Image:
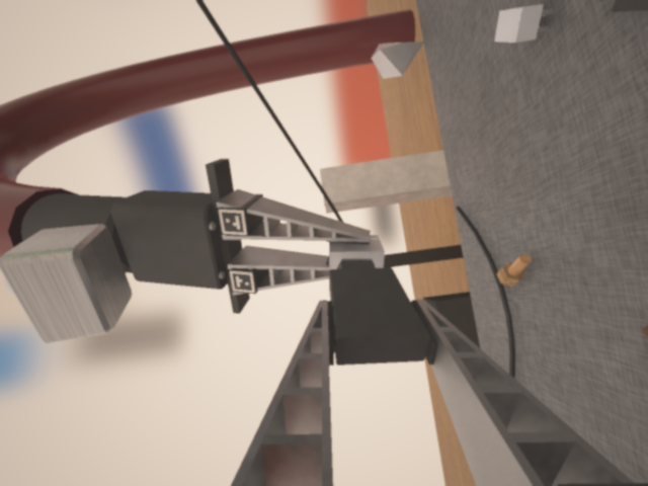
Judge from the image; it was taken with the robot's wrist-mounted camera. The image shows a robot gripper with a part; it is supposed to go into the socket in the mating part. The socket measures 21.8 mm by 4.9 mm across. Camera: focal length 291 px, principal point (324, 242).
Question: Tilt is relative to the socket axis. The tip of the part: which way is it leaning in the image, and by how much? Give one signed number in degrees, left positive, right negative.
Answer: 3°
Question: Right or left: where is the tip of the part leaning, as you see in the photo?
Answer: left
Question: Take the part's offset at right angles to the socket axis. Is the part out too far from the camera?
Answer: No
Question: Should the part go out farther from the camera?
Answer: Yes
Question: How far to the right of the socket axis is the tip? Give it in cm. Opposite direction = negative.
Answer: -0.06
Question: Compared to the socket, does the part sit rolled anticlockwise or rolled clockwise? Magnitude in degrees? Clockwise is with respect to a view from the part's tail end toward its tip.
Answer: 0°
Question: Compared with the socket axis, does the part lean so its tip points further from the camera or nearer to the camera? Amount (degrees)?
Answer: Nearer, 1°
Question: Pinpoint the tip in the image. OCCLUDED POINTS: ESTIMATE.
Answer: (355, 264)
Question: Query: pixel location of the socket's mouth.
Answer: (356, 262)
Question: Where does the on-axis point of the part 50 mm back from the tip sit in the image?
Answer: (376, 331)
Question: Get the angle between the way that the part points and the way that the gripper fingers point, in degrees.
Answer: 4°
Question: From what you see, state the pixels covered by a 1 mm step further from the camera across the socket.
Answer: 1.5
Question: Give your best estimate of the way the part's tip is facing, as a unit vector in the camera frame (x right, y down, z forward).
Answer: [-0.06, -0.44, 0.90]
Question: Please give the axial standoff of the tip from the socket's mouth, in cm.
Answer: 1.05 cm
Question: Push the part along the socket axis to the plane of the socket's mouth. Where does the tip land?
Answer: (353, 254)
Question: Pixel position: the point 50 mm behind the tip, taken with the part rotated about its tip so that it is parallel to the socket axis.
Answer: (370, 331)
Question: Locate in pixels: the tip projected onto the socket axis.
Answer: (358, 272)
